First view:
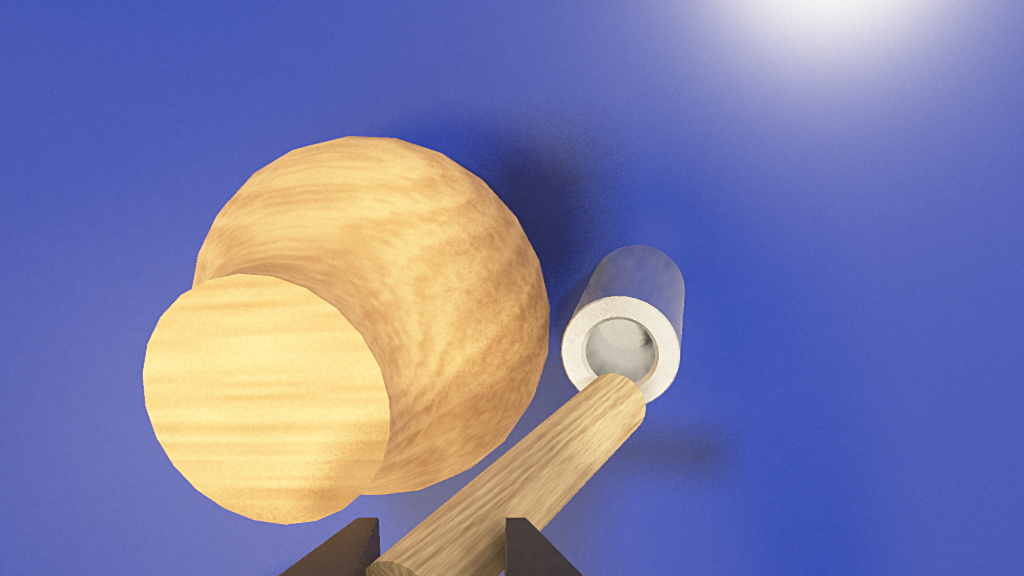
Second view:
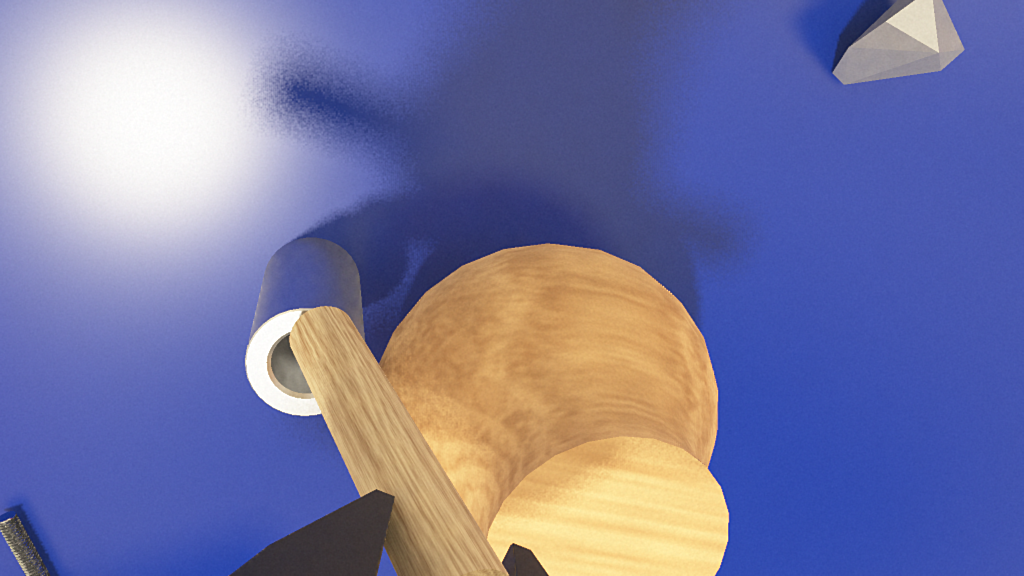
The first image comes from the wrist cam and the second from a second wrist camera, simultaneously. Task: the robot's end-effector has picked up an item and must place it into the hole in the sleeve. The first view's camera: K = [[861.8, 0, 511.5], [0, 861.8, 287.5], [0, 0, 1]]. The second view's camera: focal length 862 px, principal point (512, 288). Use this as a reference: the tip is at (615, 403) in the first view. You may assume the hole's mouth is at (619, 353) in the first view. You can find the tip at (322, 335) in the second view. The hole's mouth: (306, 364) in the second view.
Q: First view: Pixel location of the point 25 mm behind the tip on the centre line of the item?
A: (571, 444)

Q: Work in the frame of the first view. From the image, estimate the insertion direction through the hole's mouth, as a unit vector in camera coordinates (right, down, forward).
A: [0.21, -0.25, 0.94]

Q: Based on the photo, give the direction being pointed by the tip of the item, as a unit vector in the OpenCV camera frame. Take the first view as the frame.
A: [0.47, -0.23, 0.85]

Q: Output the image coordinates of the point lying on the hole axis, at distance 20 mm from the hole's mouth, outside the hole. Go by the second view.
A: (303, 402)

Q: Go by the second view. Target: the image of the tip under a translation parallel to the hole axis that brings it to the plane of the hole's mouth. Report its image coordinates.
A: (322, 326)

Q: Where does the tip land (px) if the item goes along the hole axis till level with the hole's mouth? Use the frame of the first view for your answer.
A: (617, 394)

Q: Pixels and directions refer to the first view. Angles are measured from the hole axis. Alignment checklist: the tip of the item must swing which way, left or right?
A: left

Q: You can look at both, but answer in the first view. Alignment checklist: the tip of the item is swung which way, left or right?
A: right

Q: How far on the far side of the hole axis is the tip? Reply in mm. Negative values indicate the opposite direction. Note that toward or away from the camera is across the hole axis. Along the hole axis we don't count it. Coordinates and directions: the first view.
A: +10.3
